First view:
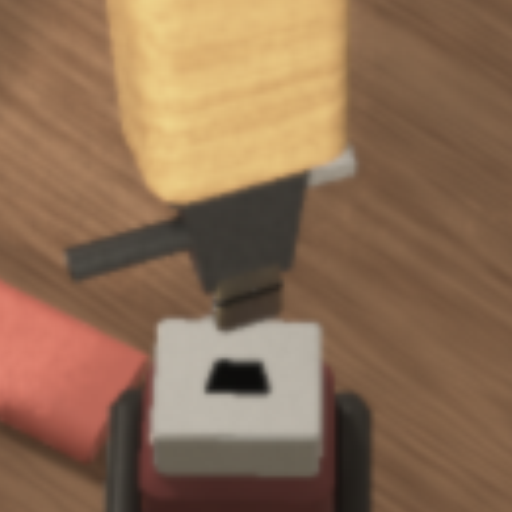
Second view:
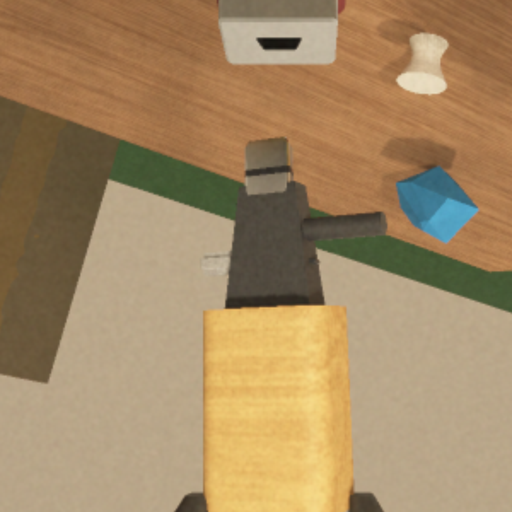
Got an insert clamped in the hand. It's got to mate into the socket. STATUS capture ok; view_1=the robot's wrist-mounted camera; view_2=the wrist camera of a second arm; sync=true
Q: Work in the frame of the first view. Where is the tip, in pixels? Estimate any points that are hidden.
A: (244, 312)
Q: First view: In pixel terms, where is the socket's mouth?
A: (238, 377)
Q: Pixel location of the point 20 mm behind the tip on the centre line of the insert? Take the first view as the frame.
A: (234, 132)
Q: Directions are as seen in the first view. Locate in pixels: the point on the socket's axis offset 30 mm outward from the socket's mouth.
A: (235, 161)
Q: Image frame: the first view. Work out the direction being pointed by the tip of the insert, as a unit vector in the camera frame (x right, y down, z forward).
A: [0.02, 0.61, 0.79]
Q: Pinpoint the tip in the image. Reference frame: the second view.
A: (271, 141)
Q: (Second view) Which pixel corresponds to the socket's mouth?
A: (279, 44)
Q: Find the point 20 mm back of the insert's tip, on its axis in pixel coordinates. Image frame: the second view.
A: (275, 307)
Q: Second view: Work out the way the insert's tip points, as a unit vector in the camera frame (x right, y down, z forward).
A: [-0.03, -0.98, 0.21]
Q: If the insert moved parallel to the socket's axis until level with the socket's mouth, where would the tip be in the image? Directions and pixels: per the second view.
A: (273, 31)
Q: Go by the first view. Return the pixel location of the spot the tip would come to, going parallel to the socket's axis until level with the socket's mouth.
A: (244, 409)
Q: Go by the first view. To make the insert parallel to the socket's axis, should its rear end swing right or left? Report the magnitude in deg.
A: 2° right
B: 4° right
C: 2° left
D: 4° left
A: A
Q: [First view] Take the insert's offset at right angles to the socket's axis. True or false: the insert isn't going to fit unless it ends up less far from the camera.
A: False
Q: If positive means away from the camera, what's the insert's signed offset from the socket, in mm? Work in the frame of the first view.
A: -3.5 mm
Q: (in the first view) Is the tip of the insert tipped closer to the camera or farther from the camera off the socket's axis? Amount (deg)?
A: 6° closer
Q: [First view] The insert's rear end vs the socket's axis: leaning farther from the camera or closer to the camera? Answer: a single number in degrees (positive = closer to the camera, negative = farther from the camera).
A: -6
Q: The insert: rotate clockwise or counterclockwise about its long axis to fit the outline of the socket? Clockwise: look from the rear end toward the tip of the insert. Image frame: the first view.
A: Clockwise
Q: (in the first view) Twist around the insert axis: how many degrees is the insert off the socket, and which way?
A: 22°, counterclockwise
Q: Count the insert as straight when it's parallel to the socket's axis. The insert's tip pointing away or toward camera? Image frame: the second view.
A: toward
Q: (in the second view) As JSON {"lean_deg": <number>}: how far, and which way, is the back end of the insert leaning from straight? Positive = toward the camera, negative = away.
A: {"lean_deg": -6}
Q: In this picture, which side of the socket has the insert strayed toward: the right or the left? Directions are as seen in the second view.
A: It has strayed toward the left.
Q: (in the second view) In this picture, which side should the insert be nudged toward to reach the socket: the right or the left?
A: It should be nudged toward the right.
